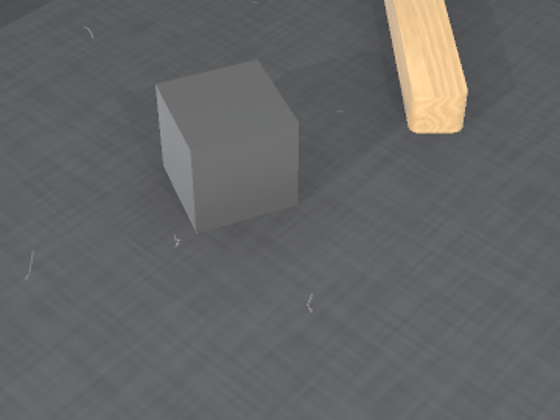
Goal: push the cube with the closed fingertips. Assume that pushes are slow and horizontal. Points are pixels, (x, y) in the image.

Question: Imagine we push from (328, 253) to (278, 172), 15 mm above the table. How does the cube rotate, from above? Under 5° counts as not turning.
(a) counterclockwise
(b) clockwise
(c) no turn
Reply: a
